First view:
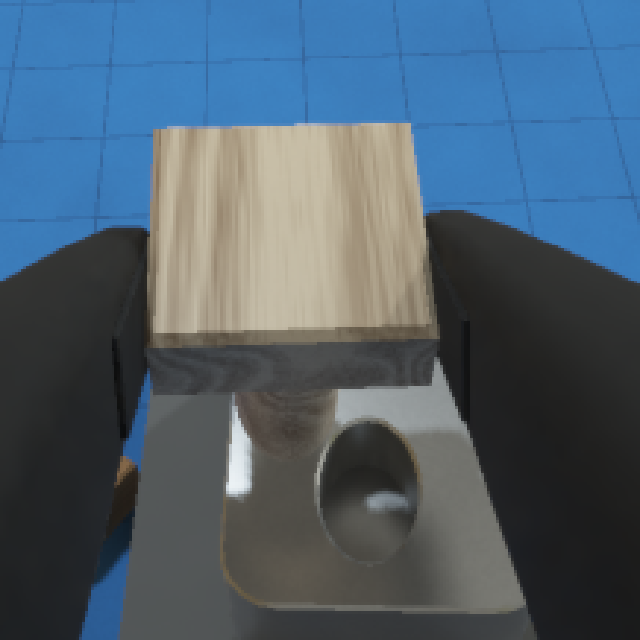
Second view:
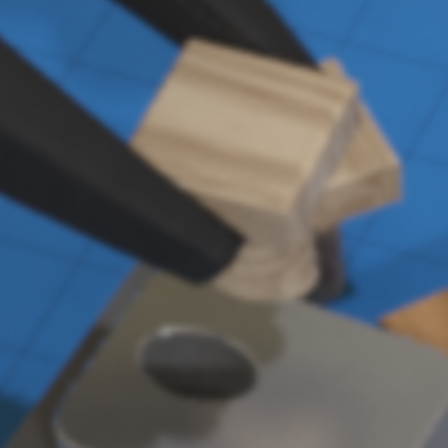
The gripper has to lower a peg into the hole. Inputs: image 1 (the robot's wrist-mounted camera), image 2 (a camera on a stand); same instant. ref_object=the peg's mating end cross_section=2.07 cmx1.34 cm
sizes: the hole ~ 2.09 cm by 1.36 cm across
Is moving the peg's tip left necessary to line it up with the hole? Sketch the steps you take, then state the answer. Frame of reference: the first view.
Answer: Tip at [285, 388], hole at [368, 487]
Gap along the axis ≈ 15.7 mm
Pushed straight in, it lands at [289, 443]
Its miss has a component of 79.4 px left
Scale that way ≈ 7.22 px/mm
Offset = 79.4 / 7.22 = 11.0 mm
Answer: no
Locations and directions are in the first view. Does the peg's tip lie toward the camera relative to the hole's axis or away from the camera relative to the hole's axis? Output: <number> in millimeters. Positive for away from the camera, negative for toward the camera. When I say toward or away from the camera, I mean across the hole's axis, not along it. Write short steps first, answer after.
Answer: The first view: tip at [285, 388], hole at [368, 487]
The second view: tip at [256, 267], hole at [197, 364]
Let g be the gap along the axis, d the offset away from the first view's camera, and s the offset to the right in the first view
s ≈ -11.0 mm
In the first view it looks 11.8 mm out along the axis: 0.42 g + 0.9 d + 0.07 s = 11.8
In the second view it looks 14.5 mm out along the axis: 0.65 g - 0.41 d - 0.64 s = 14.5
Solving: g = 15.7 mm, d = 6.7 mm
Answer: 6.7
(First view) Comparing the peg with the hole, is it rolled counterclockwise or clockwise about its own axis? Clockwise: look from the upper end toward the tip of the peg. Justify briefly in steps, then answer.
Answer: Across its tip, its midline runs from [234, 390] to [337, 386]
Matched to the hole, that would run from [234, 386] to [337, 390]
So it's rolled about 5° counterclockwise
Answer: counterclockwise
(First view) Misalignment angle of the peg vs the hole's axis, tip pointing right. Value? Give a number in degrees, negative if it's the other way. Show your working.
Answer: Tip at [285, 388]
30 mm back along its center line: [287, 251]
If it were straight, that would be at [277, 251]
The difference has a component of 9.8 px right
At about 9.2 px/mm, that's 9.8 / 9.2 = 1.1 mm
Its upper end leans asin(1.1 / 30) = 2° that way, so its tip points left
Answer: -2
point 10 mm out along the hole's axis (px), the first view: [370, 454]
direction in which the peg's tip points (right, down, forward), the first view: [-0.02, 0.60, 0.80]
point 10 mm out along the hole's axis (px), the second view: [192, 324]
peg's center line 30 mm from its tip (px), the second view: [239, 144]
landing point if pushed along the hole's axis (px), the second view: [263, 330]
